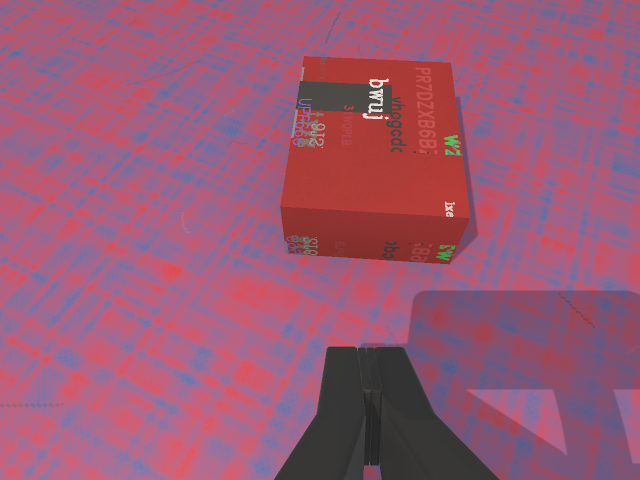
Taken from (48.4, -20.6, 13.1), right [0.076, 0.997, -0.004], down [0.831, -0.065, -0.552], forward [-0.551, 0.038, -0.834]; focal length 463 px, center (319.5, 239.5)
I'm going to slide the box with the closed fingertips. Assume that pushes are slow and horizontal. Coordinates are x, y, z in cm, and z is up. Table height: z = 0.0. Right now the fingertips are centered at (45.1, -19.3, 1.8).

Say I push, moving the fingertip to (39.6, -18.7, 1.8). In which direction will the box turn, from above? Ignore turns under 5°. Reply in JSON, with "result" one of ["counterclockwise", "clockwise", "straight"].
{"result": "straight"}

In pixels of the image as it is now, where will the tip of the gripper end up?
(359, 202)

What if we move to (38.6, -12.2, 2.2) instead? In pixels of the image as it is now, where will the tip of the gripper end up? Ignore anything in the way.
(559, 157)
